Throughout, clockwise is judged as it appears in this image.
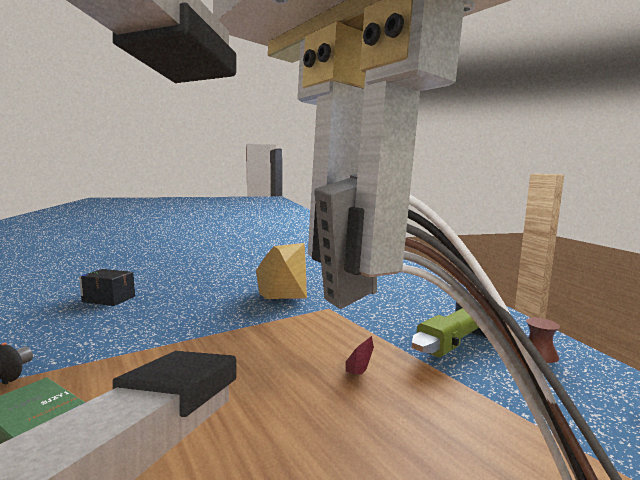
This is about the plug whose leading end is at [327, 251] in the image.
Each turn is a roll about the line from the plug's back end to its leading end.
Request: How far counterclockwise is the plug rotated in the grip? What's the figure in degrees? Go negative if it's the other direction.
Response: -8
